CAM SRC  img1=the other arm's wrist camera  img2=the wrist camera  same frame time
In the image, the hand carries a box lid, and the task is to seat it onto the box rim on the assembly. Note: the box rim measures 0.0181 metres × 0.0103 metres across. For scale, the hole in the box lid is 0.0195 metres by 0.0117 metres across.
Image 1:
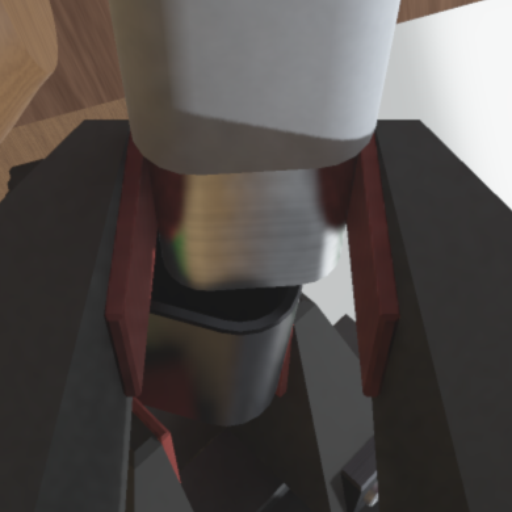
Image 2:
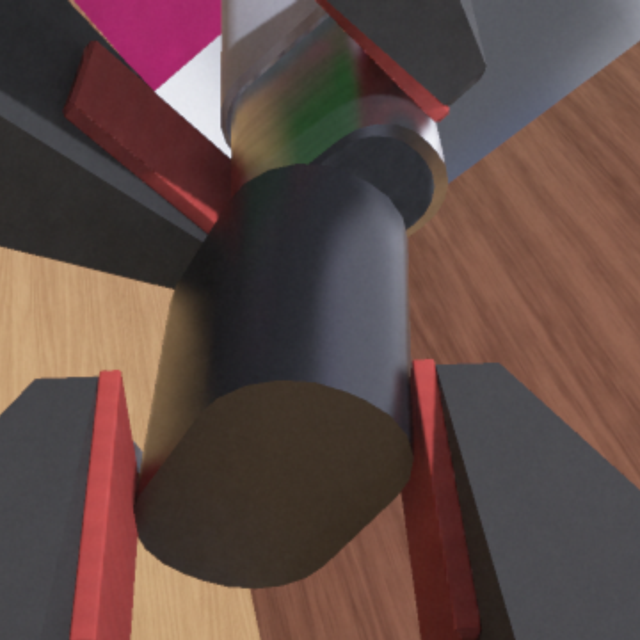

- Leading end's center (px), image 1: (197, 262)
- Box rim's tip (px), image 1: (251, 244)
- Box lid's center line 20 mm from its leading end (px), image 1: (192, 355)
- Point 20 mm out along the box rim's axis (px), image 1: (250, 336)
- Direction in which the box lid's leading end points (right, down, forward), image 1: [0.09, -0.60, -0.79]
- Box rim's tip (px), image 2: (336, 218)
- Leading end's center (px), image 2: (284, 280)
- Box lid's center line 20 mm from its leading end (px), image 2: (267, 475)
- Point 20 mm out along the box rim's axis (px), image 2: (356, 399)
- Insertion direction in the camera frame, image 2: [-0.01, -0.76, 0.65]
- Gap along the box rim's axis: 2.7 mm
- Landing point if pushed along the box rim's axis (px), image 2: (283, 259)
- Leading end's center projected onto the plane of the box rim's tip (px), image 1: (196, 247)
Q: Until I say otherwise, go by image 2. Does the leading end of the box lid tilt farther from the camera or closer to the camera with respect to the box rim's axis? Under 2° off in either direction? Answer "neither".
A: neither
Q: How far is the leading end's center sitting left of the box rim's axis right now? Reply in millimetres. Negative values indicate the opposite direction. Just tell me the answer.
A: +4.4
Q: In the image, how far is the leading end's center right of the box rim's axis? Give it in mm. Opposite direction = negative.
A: -4.4
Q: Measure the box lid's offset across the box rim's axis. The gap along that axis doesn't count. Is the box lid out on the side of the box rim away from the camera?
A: Yes
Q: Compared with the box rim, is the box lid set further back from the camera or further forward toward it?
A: Further back
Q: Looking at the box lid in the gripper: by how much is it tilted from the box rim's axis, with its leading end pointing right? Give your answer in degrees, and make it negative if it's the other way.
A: +5
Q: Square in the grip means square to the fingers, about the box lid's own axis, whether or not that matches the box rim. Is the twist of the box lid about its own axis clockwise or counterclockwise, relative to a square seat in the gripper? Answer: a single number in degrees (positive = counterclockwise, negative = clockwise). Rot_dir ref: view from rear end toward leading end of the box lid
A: -30
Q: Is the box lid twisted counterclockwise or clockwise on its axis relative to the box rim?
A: Counterclockwise
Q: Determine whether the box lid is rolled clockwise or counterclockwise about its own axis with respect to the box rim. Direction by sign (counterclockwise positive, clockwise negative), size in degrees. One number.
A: +20
